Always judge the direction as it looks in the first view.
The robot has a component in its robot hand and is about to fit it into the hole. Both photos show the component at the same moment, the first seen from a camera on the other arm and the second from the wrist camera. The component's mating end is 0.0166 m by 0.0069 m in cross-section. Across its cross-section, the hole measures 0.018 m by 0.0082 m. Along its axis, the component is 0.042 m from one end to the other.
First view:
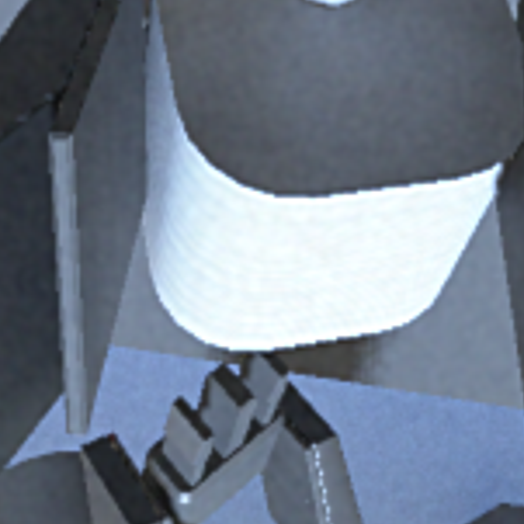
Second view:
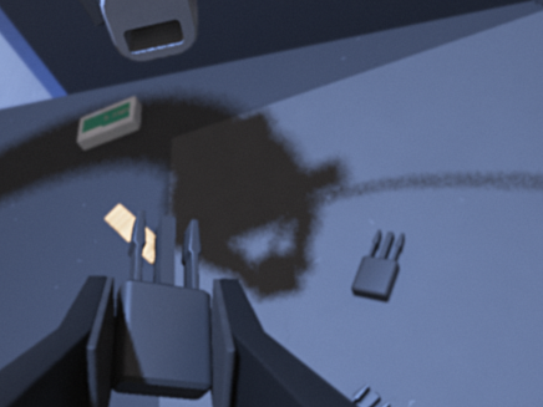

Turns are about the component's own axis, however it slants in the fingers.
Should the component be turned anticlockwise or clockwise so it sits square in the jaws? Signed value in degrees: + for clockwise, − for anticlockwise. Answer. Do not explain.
+14.7
